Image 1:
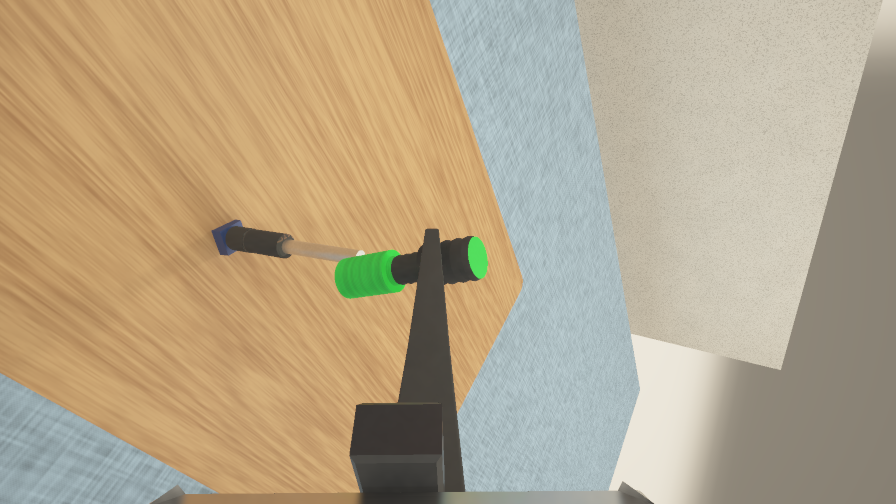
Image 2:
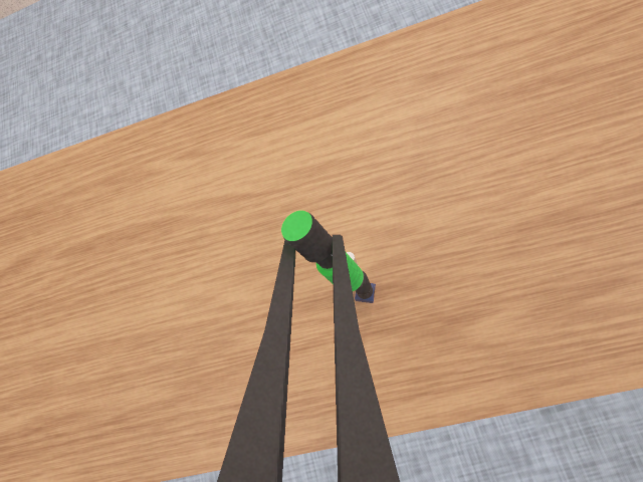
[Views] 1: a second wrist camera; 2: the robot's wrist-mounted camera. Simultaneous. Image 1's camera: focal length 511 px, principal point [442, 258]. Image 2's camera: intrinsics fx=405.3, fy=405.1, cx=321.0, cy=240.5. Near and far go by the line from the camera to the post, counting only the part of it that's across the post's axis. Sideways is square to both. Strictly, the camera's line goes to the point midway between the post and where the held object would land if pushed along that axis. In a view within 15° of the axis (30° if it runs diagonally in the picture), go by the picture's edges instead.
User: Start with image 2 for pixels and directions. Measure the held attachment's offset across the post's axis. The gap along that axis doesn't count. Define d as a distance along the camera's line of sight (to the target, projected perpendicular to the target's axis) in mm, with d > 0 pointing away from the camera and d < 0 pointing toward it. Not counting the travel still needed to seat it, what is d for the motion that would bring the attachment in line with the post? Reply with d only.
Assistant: 10
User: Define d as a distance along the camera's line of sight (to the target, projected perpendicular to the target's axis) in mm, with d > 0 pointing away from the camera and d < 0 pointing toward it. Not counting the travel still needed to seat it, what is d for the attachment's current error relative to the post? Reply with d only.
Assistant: -10
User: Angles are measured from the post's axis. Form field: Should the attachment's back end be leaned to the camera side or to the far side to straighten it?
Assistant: The back end should be leaned 13° to the camera side.
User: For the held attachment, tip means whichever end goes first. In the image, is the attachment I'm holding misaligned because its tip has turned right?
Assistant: Yes
